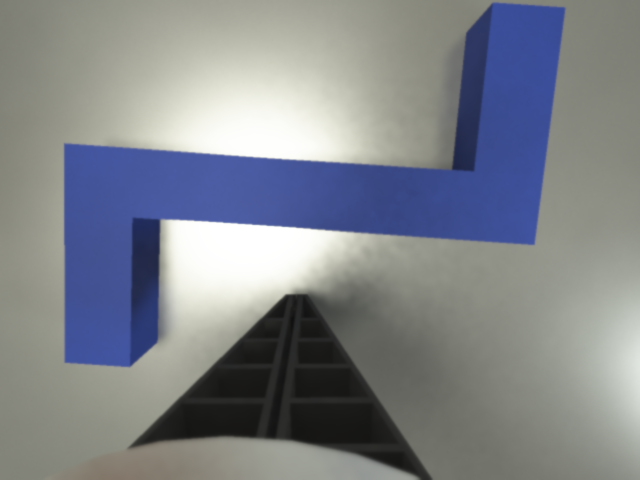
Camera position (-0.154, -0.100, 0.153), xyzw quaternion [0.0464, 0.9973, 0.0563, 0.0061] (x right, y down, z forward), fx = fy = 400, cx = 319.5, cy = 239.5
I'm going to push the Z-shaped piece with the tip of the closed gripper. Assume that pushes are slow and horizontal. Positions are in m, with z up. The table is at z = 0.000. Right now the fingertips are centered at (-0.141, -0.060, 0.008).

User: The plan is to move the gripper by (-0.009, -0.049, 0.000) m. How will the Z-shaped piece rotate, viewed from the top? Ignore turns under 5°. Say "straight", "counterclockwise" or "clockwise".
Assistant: straight

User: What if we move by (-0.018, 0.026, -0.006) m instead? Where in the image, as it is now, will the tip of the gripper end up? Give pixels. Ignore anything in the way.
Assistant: (349, 361)
